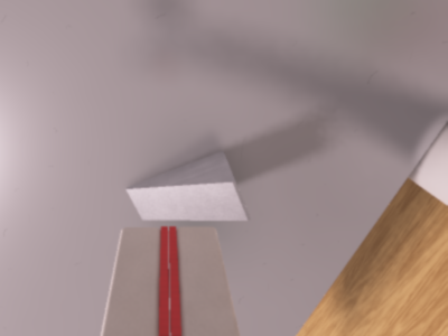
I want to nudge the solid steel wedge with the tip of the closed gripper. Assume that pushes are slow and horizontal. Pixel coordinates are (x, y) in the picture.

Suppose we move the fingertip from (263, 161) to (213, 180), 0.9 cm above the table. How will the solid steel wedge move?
It slides along with almost no turn.
